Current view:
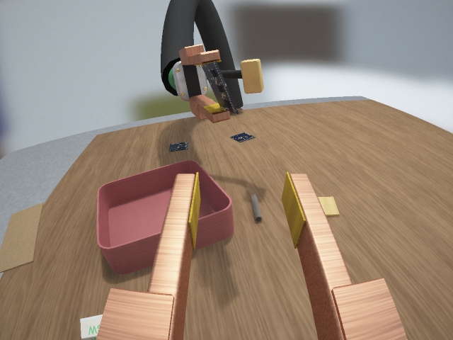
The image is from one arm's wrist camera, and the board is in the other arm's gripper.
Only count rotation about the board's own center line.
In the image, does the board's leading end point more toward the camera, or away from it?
toward
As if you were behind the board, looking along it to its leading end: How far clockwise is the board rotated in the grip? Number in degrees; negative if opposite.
14
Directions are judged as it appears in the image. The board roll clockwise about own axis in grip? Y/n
no
